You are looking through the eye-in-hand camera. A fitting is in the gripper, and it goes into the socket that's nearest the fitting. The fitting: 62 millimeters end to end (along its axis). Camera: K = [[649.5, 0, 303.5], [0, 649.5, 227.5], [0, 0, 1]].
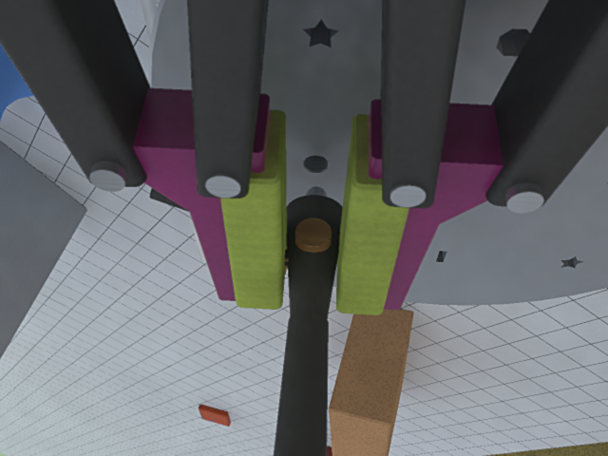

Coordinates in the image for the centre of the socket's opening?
(315, 164)
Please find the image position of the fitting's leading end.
(316, 192)
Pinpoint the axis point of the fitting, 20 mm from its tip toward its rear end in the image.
(311, 280)
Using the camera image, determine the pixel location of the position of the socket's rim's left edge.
(303, 163)
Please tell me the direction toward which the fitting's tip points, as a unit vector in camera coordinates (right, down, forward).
[0.06, -0.80, 0.60]
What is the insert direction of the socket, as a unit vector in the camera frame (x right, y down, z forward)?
[0.05, -0.82, 0.57]
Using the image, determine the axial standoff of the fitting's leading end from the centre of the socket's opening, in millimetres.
5.5
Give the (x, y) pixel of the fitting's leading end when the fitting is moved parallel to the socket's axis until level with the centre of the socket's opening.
(317, 170)
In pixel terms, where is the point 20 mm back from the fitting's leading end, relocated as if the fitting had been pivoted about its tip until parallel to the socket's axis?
(311, 283)
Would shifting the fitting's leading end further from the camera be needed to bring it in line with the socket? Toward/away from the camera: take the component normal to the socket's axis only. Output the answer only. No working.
No
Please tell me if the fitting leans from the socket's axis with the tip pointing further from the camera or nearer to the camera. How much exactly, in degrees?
2° further
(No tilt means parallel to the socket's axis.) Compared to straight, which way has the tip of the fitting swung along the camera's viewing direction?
Away from the camera
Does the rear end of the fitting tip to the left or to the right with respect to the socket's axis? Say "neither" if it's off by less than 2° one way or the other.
neither
